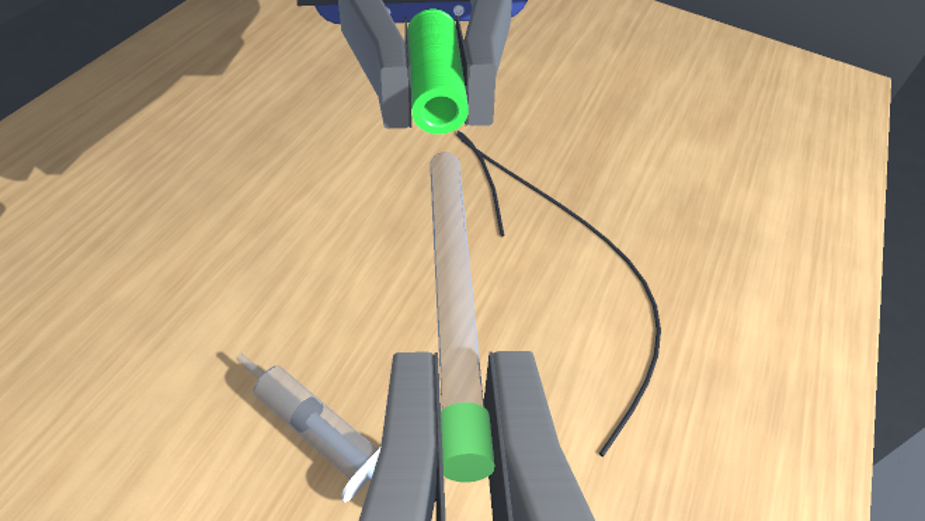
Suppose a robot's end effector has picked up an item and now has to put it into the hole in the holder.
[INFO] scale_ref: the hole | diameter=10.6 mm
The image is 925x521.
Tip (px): (444, 163)
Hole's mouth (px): (440, 111)
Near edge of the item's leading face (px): (443, 152)
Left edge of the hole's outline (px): (422, 113)
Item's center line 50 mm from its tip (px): (454, 288)
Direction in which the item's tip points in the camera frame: [-0.02, -0.67, 0.74]
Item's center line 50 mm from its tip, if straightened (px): (458, 299)
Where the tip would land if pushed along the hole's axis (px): (440, 120)
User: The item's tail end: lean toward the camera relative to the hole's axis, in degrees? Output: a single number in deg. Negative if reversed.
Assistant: 4.8
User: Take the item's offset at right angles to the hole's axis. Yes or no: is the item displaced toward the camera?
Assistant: No
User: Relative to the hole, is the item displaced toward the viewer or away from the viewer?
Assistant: Away from the viewer
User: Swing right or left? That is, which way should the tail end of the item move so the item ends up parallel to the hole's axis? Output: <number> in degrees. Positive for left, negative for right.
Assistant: -1.0
